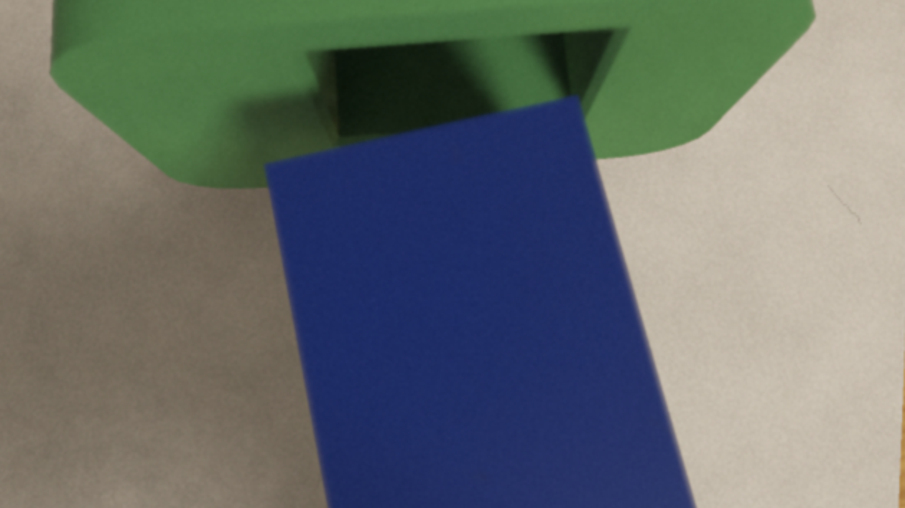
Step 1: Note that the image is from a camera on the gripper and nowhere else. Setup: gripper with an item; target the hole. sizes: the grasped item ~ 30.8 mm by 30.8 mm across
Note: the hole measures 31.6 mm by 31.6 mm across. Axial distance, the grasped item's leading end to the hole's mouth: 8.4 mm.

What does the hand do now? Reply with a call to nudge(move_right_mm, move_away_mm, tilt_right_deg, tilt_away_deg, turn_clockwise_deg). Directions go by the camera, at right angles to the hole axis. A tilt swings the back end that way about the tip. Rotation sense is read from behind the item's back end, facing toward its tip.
nudge(4.7, 0.4, -8, -1, 0)

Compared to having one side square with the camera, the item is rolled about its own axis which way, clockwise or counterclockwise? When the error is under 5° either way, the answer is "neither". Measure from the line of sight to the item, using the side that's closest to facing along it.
neither

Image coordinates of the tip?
(426, 168)

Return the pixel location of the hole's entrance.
(460, 95)

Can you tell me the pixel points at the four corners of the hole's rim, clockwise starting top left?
(302, 55), (620, 31), (575, 125), (339, 144)

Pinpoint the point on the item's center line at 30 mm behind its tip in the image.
(490, 440)

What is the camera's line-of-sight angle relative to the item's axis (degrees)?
76°

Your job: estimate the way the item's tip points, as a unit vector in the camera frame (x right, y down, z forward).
[-0.24, -0.94, 0.26]

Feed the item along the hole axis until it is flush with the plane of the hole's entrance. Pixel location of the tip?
(420, 98)
